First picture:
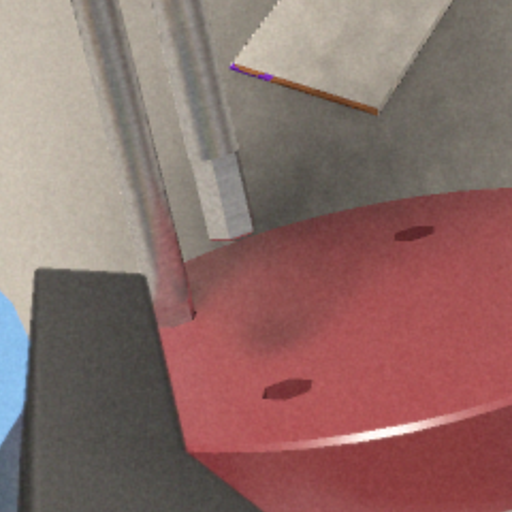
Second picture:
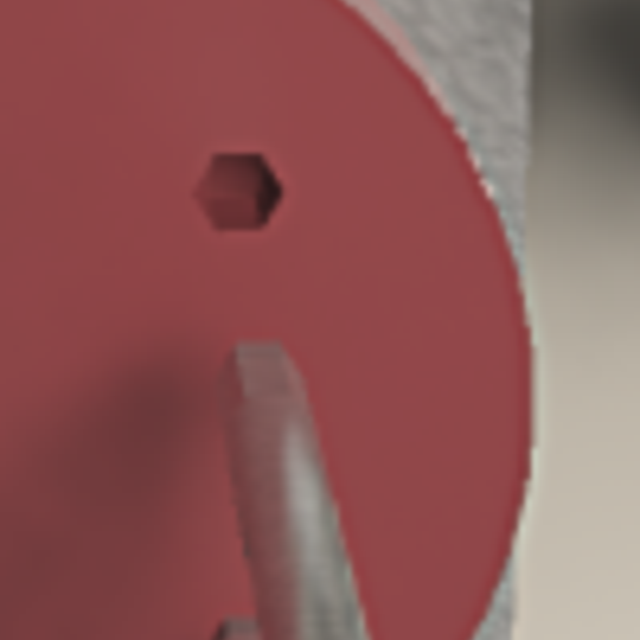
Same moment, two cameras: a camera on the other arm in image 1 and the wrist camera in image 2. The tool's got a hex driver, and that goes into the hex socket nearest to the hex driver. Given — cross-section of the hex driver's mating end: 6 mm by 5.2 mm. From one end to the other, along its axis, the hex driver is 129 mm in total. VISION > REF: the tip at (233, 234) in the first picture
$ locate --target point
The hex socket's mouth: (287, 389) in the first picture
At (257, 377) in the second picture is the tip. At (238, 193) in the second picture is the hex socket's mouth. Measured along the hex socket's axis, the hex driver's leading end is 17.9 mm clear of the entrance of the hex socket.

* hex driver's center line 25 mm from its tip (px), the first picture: (183, 25)
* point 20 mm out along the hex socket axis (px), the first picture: (249, 228)
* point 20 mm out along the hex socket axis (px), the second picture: (262, 295)
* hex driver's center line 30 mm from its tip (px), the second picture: (299, 573)
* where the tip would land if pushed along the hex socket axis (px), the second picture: (236, 280)
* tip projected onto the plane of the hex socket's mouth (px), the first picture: (266, 374)

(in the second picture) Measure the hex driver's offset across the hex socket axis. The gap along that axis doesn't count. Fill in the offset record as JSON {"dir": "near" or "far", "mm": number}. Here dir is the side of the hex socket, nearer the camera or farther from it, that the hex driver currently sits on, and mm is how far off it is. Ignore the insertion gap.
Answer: {"dir": "far", "mm": 6}

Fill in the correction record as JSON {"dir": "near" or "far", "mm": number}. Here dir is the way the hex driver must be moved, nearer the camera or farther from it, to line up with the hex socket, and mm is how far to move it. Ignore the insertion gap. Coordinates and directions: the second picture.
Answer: {"dir": "near", "mm": 6}

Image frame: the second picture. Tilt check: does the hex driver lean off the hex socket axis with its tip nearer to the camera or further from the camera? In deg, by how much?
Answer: 0°

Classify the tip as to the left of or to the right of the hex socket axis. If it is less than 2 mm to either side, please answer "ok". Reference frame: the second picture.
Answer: ok

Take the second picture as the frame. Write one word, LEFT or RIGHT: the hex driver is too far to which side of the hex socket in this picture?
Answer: LEFT
